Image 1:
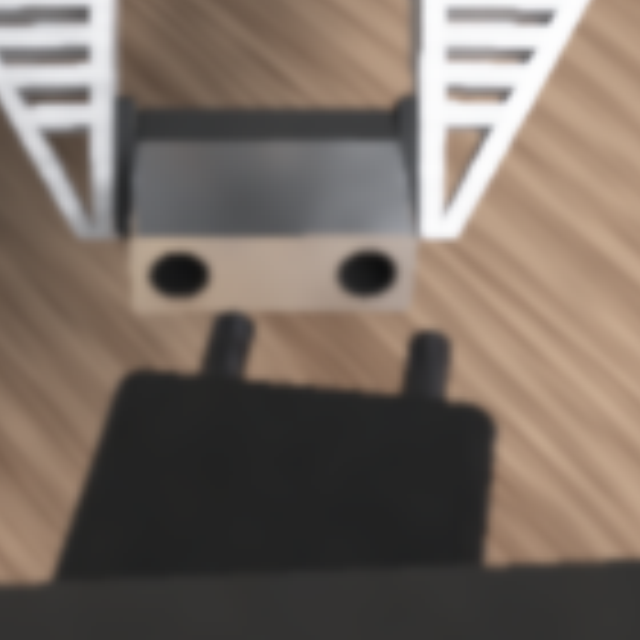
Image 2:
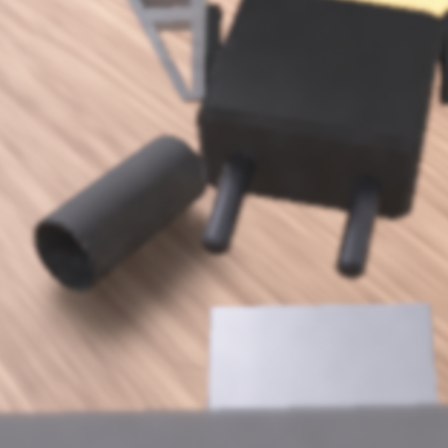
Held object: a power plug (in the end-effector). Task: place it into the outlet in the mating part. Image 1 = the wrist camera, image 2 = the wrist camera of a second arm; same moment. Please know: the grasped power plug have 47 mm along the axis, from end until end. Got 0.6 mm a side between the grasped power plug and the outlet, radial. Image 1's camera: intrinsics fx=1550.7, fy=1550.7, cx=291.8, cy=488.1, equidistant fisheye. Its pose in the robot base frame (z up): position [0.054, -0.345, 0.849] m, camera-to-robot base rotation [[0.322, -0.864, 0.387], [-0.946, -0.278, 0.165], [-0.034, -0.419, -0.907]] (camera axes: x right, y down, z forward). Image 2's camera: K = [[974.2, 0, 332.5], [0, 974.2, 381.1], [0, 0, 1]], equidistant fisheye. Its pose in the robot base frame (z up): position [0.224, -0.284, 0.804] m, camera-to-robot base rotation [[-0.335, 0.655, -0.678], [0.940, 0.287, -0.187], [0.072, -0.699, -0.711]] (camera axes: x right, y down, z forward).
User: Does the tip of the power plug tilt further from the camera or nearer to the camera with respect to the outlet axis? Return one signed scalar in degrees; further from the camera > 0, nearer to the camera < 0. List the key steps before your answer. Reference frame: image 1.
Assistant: If it were straight, the power plug would be seen about 41° from end-on
It's seen about 42° from end-on
Its back end leans 42 - 41 = 1° further from the camera, so its tip points nearer to the camera
=> -1
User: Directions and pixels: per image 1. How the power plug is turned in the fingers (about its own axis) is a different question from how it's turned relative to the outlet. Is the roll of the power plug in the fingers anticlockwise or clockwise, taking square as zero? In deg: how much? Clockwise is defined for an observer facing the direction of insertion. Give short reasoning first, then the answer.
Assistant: Across its tip, its midline runs from (214, 321) to (452, 344)
Square in the fingers, that would run from (214, 321) to (452, 344)
So it's rolled about 0°
=> 0°
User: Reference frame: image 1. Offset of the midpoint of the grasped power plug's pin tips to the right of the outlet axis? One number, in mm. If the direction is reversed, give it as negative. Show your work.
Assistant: Tip at (332, 332), outlet at (273, 274)
Gap along the axis ≈ 9.7 mm
Pushed straight in, it lands at (325, 269)
Its miss has a component of 52.6 px to the right
Scale that way ≈ 9.93 px/mm
Offset = 52.6 / 9.93 = 5.3 mm
=> +5.3
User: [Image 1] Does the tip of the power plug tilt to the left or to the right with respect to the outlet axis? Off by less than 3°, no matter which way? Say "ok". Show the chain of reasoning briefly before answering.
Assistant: Tip at (332, 332)
20 mm back along its center line: (300, 483)
If it were straight, that would be at (348, 483)
The difference has a component of 47.8 px to the left
At about 11.5 px/mm, that's 47.8 / 11.5 = 4.2 mm
Its back end leans asin(4.2 / 20) = 12° that way, so its tip points to the right
=> right
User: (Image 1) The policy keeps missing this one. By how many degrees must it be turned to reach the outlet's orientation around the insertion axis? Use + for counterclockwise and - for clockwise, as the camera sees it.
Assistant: -2°
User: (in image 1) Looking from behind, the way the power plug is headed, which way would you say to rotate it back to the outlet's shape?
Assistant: Clockwise.
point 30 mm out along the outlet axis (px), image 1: (287, 491)
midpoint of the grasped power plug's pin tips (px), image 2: (281, 260)
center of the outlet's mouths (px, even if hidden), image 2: (321, 323)
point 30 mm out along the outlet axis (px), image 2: (317, 148)
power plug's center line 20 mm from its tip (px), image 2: (310, 152)
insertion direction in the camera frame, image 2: [0.02, 0.90, -0.44]
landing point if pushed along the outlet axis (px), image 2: (281, 322)
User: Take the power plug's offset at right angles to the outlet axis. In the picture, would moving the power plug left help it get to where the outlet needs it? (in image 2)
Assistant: No
